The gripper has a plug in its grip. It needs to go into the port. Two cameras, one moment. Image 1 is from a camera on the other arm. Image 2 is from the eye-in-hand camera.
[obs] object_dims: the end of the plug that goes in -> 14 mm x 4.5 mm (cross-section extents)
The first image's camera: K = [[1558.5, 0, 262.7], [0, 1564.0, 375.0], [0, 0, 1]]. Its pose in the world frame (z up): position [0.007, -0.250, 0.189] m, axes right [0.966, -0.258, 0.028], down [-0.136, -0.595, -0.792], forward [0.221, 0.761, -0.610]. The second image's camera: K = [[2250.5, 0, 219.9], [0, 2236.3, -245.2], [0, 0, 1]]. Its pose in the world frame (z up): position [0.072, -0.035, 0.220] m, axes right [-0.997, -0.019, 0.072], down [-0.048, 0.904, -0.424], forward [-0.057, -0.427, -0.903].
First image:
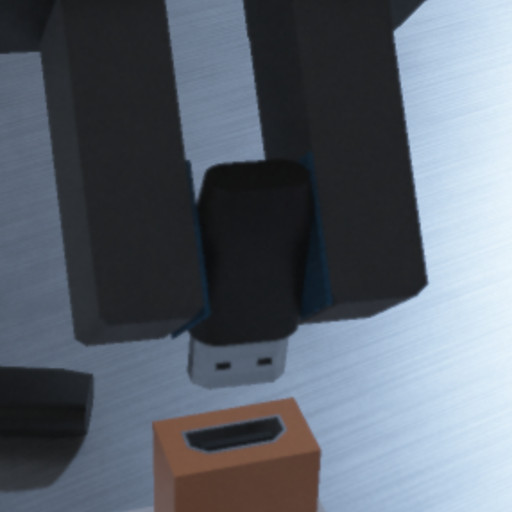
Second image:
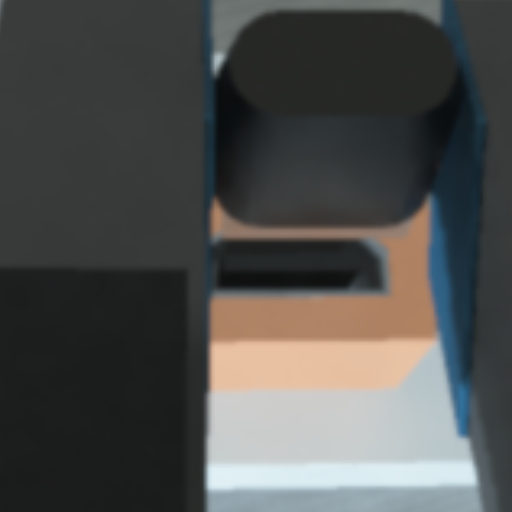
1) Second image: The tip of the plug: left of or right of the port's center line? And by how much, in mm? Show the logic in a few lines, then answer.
Tip at [313, 210], port at [293, 259]
Gap along the axis ≈ 12.0 mm
Pushed straight in, it lands at [297, 245]
Its miss has a component of 4.1 px right
Scale that way ≈ 12.27 px/mm
Offset = 4.1 / 12.27 = 0.3 mm
Final answer: Right, 0.3 mm
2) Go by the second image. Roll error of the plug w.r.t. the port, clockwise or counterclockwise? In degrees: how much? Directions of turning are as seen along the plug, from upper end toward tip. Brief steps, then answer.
Across its tip, its midline runs from [221, 210] to [404, 210]
Matched to the port, that would run from [221, 212] to [404, 208]
So it's rolled about 1° clockwise
Final answer: Clockwise, 1 deg
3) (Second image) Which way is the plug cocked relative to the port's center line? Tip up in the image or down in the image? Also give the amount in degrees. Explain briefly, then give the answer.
Tip at [313, 210]
30 mm back along its center line: [339, 83]
If it were straight, that would be at [364, 98]
The difference has a component of 15.2 px up in the image
At about 14.93 px/mm, that's 15.2 / 14.93 = 1.0 mm
Its upper end leans asin(1.0 / 30) = 2° that way, so its tip points down in the image
Final answer: Down, 2 deg
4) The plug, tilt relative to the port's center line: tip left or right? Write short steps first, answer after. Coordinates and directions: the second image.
Tip at [313, 210]
30 mm back along its center line: [339, 83]
If it were straight, that would be at [364, 98]
The difference has a component of 24.6 px left
At about 15.41 px/mm, that's 24.6 / 15.41 = 1.6 mm
Its upper end leans asin(1.6 / 30) = 3° that way, so its tip points right
Final answer: Right
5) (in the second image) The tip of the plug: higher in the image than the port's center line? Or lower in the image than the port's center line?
Higher
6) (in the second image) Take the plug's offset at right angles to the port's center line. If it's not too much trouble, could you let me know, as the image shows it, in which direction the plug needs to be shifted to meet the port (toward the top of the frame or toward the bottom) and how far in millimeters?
Toward the bottom of the frame, 1.2 mm
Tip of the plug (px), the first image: [237, 377]
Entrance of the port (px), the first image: [236, 435]
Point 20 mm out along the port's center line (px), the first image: [238, 327]
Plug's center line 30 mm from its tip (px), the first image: [255, 201]
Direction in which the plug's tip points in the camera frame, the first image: [-0.09, 0.78, 0.62]
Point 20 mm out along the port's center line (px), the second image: [321, 199]
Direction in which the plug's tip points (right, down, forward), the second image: [-0.02, 0.46, 0.89]
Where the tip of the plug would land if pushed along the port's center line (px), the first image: [236, 440]
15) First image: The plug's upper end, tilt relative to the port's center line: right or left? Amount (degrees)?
Right, 3 deg
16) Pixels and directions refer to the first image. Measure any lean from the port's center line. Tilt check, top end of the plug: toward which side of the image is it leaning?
Right
